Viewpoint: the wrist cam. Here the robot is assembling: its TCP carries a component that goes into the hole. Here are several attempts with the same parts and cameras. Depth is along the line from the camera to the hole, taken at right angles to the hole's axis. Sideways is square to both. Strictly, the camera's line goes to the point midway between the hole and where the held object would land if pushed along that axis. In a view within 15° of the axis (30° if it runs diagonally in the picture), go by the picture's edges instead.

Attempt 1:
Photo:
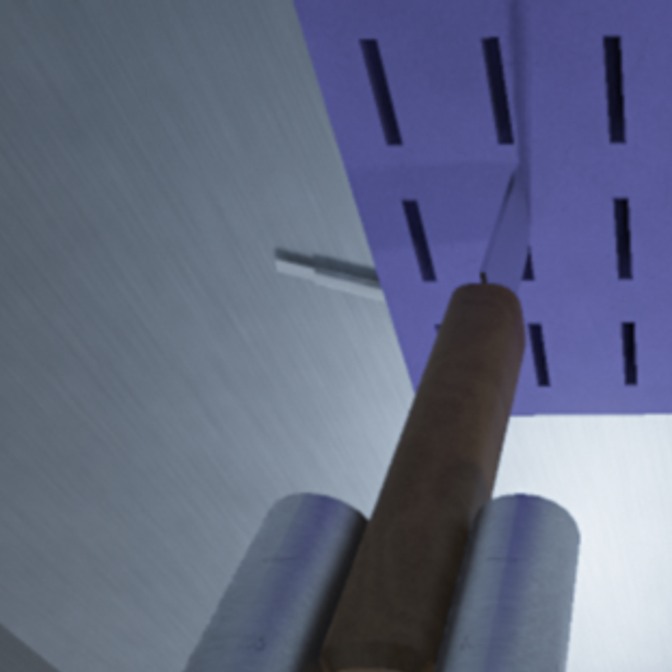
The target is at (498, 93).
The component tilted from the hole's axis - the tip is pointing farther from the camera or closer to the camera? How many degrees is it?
0°
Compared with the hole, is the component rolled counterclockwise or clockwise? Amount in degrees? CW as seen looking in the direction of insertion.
clockwise, 1°
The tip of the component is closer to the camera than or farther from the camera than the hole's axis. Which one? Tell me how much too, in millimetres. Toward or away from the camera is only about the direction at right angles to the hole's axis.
farther, 17 mm

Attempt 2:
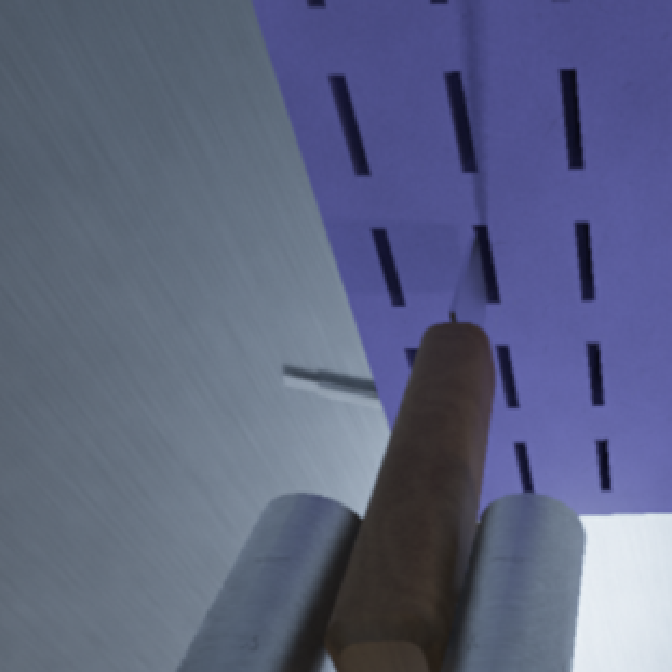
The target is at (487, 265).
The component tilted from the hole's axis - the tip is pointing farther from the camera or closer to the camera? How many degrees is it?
farther, 6°
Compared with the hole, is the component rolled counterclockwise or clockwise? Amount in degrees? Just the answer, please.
clockwise, 1°
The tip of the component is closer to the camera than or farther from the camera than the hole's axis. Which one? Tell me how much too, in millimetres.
closer, 2 mm

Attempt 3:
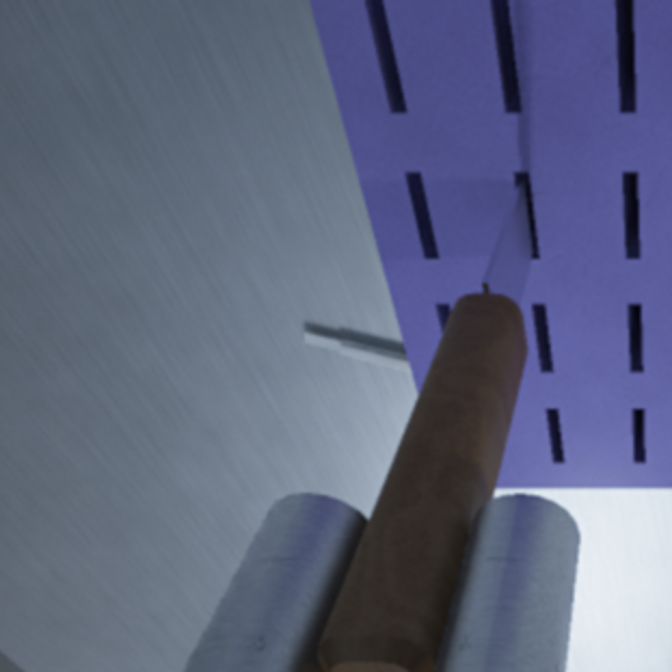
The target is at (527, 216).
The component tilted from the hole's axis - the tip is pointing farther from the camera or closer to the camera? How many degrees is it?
0°
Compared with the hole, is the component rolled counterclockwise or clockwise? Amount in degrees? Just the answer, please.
0°
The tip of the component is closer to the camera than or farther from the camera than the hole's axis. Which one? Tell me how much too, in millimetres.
0 mm

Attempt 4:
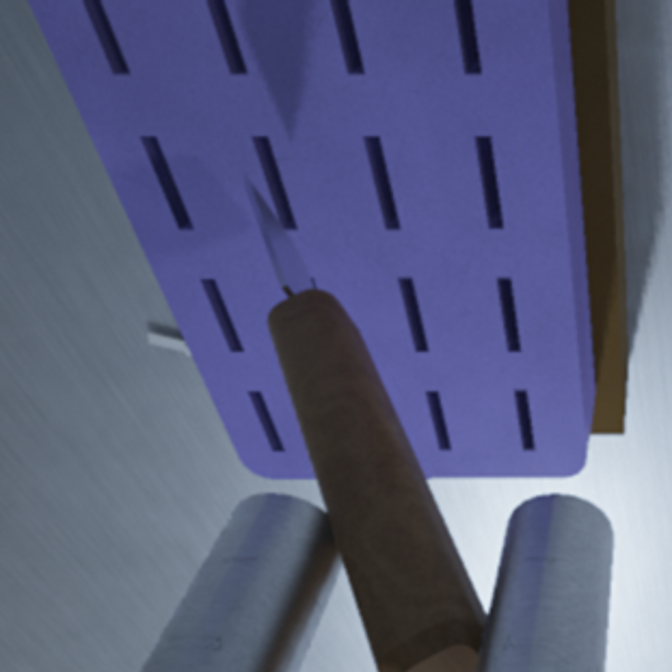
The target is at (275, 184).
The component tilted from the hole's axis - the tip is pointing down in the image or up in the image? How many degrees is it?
up, 6°
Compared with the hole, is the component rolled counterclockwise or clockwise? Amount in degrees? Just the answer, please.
counterclockwise, 16°
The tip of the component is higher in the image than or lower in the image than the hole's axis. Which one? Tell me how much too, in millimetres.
lower, 1 mm

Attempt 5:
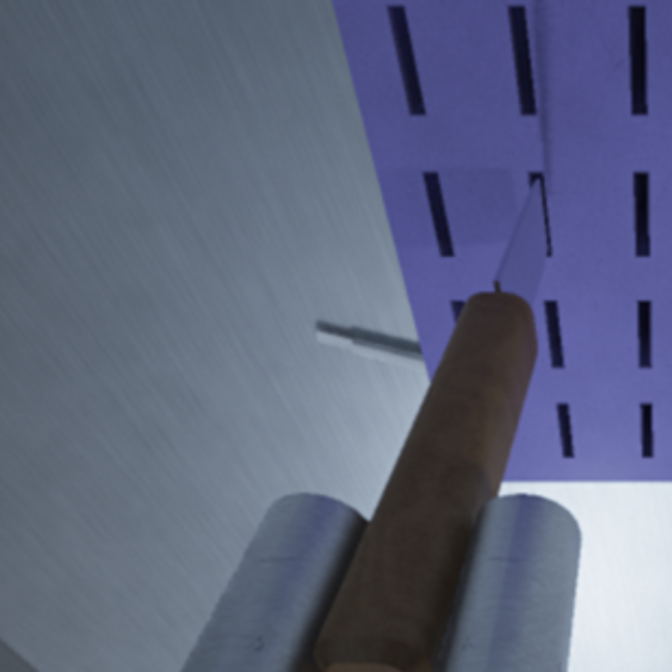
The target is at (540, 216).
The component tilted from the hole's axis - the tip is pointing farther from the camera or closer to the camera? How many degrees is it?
closer, 1°
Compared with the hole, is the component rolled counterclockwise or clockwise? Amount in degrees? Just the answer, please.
0°
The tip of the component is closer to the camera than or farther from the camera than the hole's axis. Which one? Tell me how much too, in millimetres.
closer, 3 mm

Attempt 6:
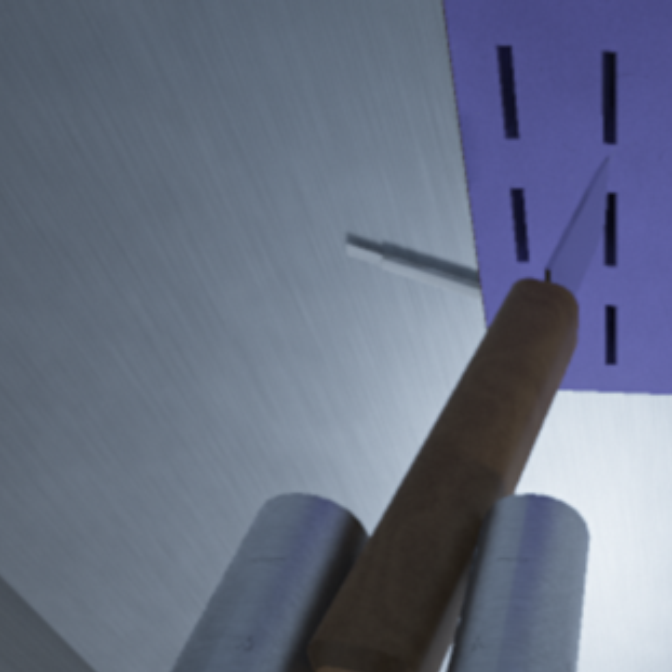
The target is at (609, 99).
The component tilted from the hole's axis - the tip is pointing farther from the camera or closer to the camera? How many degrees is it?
closer, 5°
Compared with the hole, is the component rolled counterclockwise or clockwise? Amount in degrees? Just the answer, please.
clockwise, 5°
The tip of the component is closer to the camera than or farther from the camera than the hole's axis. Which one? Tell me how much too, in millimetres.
farther, 10 mm

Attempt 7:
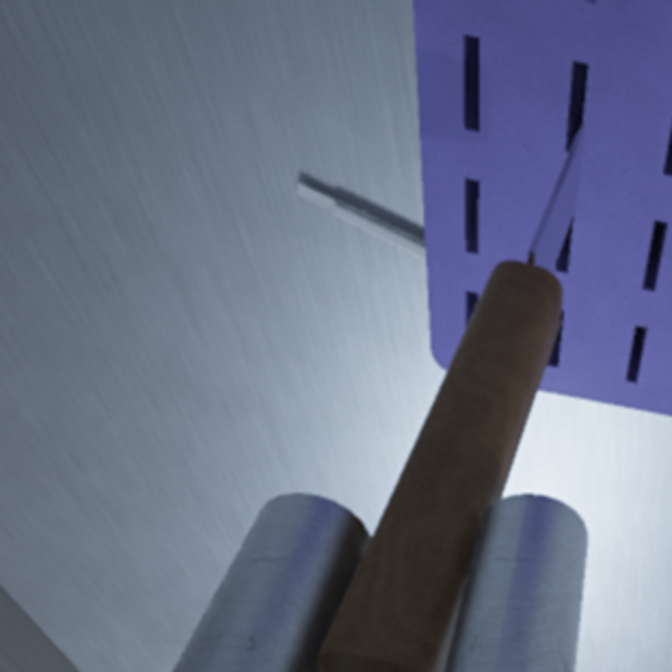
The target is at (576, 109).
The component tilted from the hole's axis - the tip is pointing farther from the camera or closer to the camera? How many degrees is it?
closer, 5°
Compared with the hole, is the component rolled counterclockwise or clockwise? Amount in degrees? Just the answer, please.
clockwise, 1°
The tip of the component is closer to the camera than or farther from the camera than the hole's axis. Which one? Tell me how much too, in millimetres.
farther, 1 mm

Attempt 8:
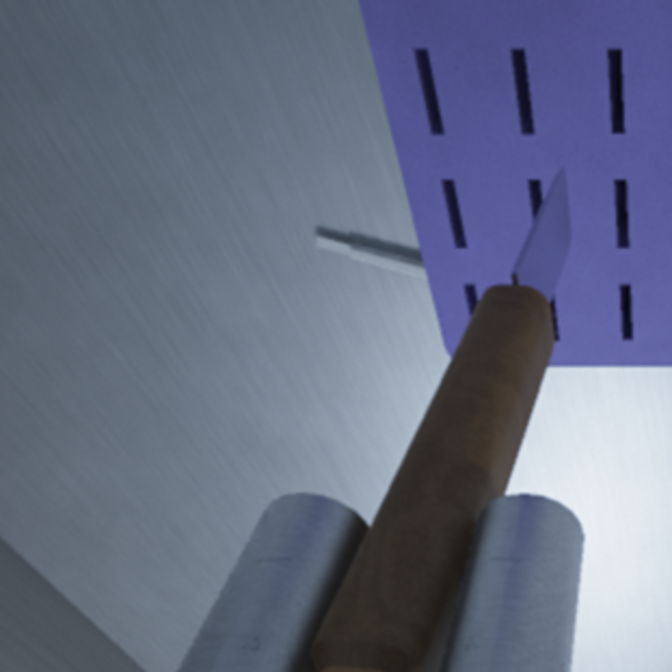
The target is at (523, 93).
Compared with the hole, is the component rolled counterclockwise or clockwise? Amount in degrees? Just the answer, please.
0°
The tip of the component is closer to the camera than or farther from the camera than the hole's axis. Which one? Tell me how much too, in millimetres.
farther, 2 mm
